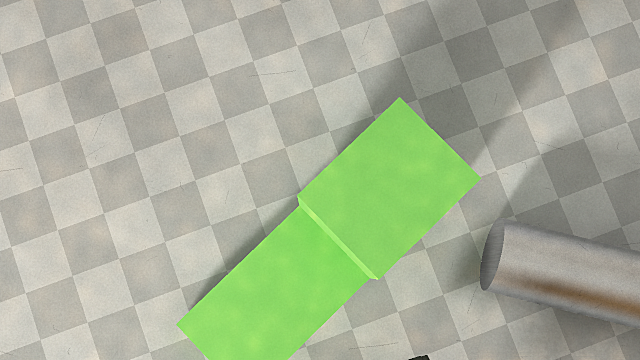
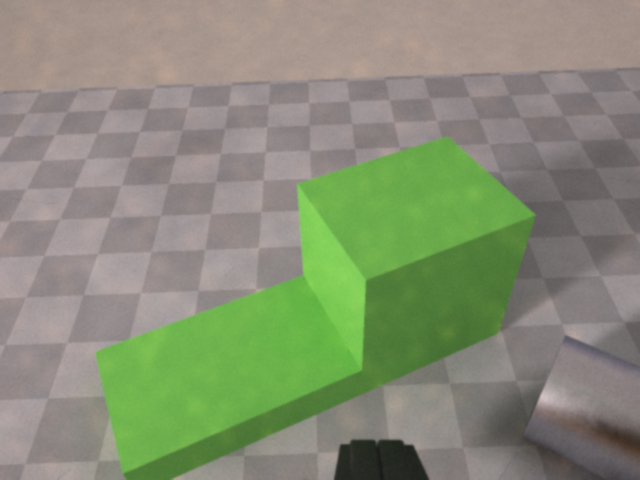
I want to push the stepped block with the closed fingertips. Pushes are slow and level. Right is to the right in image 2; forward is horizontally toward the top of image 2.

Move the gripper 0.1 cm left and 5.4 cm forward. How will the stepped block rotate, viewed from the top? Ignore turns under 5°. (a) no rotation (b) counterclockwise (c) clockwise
a
